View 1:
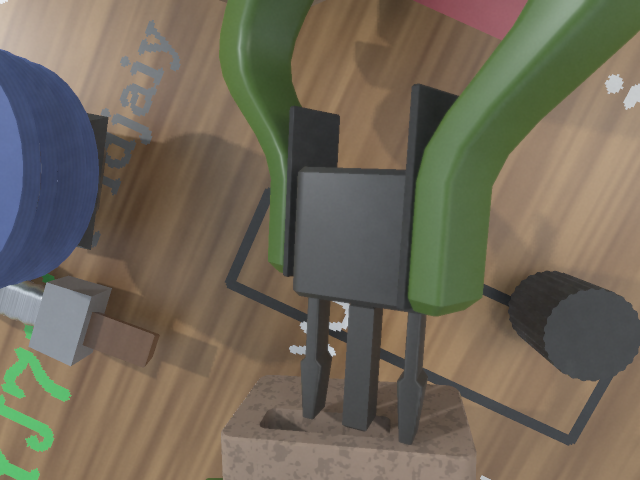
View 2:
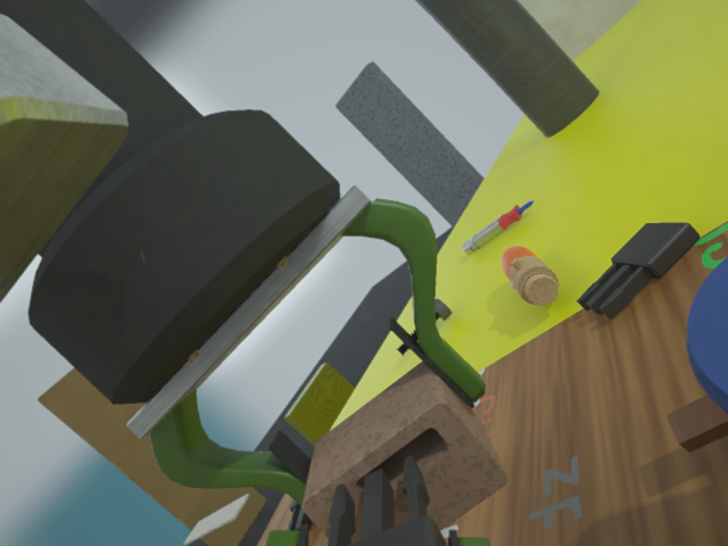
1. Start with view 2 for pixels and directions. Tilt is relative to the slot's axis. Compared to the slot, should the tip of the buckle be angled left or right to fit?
Left.

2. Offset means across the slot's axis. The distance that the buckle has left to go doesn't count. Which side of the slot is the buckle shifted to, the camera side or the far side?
The far side, 3.0 mm.

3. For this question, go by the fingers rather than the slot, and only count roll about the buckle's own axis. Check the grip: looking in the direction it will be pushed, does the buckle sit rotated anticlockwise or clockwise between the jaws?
It sits rotated anticlockwise between the jaws.

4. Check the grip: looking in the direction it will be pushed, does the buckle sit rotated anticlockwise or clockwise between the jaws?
It sits rotated anticlockwise between the jaws.

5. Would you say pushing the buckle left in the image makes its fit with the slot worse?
Yes

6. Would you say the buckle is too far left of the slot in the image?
Yes

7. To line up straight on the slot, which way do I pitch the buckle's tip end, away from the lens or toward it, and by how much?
Away from the lens, 3.3°

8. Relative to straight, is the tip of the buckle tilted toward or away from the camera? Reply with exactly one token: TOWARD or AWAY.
TOWARD

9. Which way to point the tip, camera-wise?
Away from the camera.

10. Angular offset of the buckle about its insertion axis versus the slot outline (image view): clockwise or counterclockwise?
clockwise

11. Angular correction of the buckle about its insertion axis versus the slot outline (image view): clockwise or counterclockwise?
counterclockwise
